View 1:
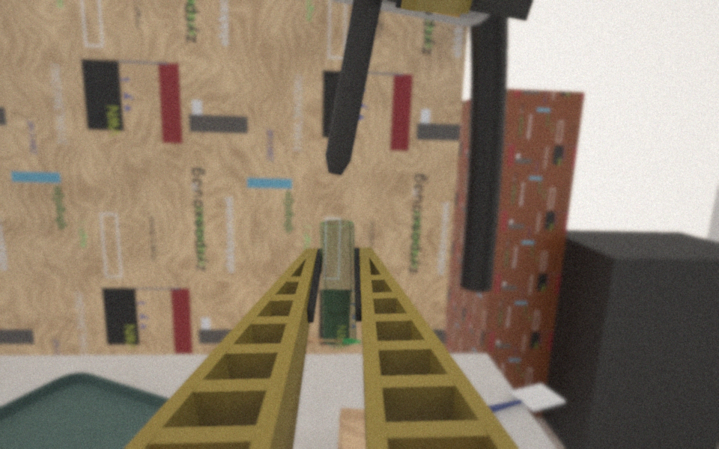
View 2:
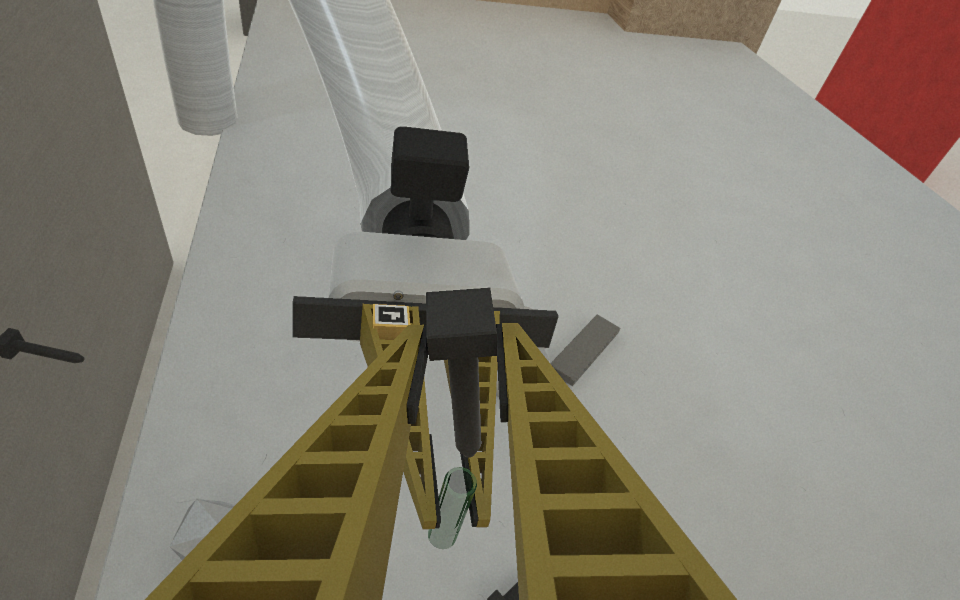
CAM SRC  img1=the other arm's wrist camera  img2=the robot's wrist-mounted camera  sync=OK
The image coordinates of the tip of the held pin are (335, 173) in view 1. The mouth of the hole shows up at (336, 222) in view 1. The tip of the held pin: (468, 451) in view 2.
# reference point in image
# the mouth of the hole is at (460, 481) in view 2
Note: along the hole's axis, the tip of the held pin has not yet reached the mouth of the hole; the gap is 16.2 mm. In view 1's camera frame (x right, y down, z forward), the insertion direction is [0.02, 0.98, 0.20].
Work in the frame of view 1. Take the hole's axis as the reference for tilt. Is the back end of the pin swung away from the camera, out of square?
No
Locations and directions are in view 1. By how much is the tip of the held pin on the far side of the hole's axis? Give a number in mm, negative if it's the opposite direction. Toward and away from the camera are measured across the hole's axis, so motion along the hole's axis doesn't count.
-2
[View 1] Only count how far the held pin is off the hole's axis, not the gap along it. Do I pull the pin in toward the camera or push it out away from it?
Push it out away from the camera, 2 mm.
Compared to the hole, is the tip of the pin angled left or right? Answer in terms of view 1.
Left.
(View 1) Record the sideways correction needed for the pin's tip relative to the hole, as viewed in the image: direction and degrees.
Right, 12°
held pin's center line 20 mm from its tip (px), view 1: (347, 109)
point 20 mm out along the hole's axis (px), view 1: (334, 160)
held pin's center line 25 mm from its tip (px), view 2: (465, 403)
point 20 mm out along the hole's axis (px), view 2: (471, 450)
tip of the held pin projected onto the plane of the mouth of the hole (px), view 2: (460, 476)
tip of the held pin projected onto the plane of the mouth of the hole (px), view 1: (336, 223)
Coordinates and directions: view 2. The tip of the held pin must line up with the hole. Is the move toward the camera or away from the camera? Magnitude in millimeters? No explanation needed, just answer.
toward, 2 mm
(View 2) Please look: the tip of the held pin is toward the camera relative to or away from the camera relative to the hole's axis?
away
